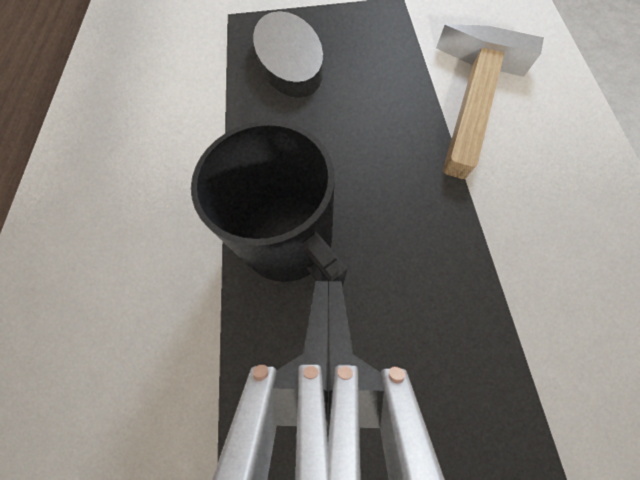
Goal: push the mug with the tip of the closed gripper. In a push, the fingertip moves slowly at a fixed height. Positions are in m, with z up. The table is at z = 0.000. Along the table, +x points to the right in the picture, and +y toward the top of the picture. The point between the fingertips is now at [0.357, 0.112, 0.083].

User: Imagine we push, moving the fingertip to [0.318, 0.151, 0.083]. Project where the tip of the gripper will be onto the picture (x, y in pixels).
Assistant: [258, 225]

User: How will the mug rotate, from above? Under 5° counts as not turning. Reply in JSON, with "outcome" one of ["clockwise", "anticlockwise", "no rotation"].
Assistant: {"outcome": "clockwise"}

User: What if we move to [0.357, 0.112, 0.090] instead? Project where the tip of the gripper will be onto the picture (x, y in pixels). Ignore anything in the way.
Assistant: [328, 292]

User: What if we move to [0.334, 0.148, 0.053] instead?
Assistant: [292, 247]

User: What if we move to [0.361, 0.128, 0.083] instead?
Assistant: [335, 265]

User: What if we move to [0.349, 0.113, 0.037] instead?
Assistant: [315, 303]
